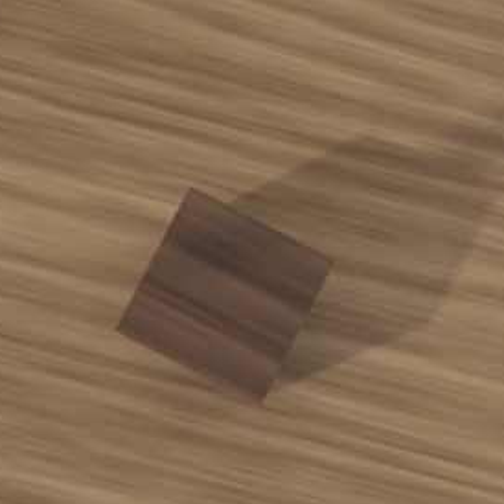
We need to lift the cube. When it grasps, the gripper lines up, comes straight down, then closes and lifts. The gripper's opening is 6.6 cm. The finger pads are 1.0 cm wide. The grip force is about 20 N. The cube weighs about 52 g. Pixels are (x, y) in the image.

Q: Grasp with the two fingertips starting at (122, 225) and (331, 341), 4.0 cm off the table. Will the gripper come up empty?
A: No.
